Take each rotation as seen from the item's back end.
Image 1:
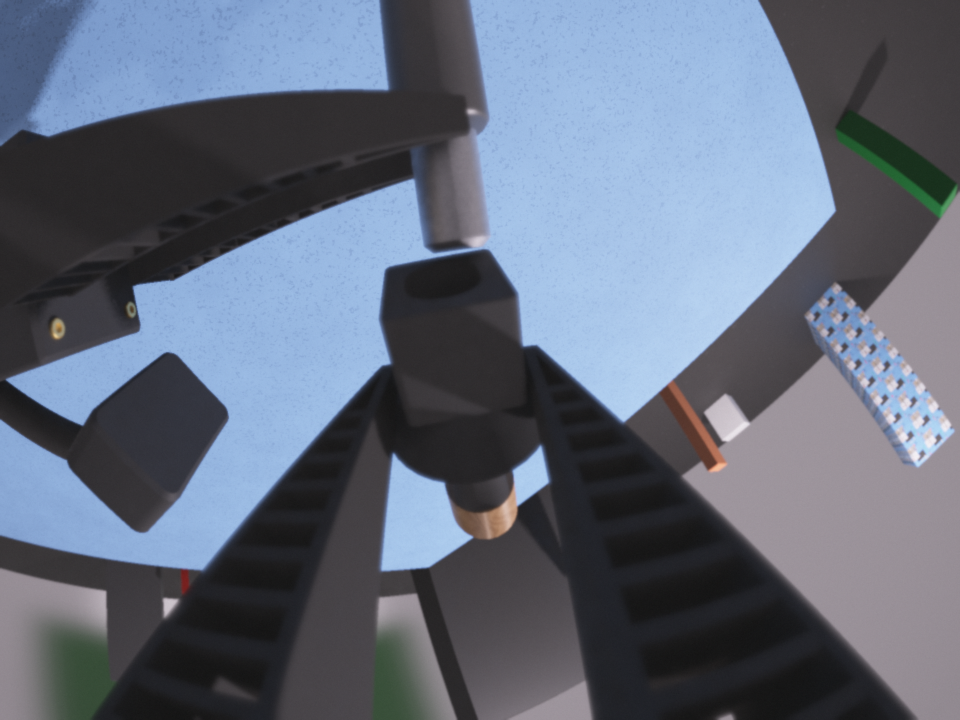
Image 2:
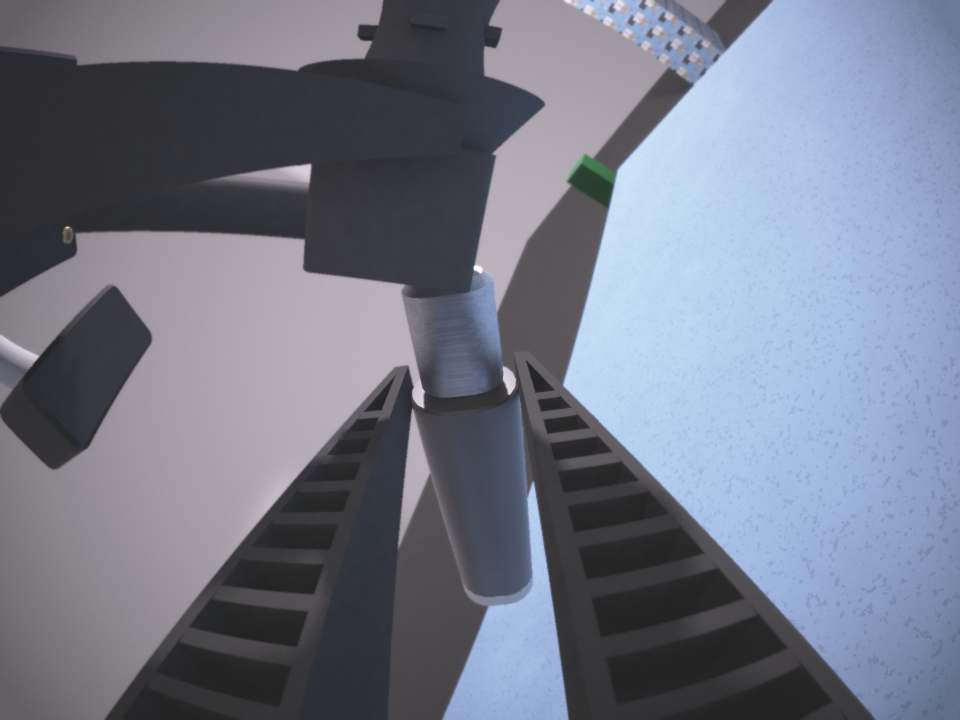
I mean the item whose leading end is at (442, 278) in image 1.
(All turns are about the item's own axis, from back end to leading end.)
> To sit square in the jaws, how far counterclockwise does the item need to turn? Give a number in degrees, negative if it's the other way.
7

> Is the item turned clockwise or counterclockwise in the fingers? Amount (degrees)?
Clockwise, 7°
